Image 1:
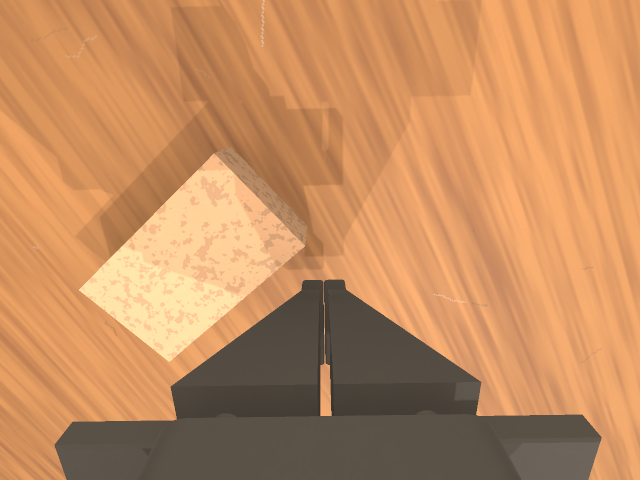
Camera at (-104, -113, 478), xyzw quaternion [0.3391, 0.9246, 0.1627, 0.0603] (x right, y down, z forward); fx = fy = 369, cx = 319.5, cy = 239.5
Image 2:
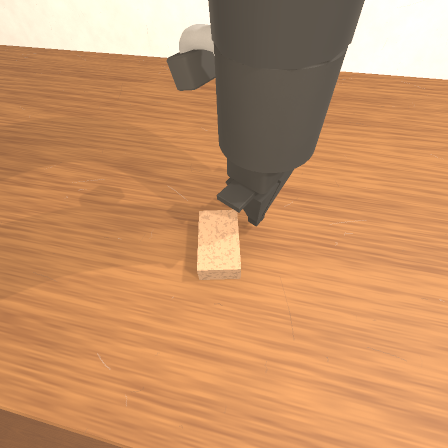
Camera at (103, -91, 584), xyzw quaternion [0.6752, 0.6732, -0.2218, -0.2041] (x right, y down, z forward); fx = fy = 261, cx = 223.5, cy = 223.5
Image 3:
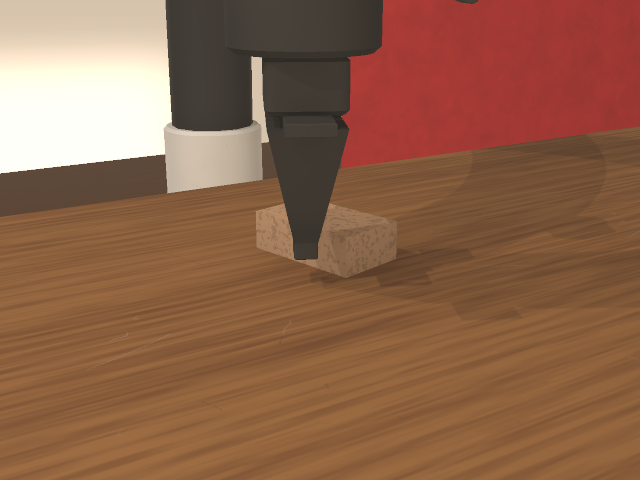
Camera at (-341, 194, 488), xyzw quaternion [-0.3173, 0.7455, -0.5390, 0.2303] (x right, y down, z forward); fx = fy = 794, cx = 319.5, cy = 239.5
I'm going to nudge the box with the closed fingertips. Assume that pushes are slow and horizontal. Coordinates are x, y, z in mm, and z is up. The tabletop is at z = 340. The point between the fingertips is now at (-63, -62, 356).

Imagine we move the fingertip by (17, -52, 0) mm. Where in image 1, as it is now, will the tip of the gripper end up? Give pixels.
(190, 218)

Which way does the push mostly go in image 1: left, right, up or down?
left

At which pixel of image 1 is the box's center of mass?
(199, 256)

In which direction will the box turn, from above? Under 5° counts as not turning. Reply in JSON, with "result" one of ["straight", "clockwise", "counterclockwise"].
{"result": "counterclockwise"}
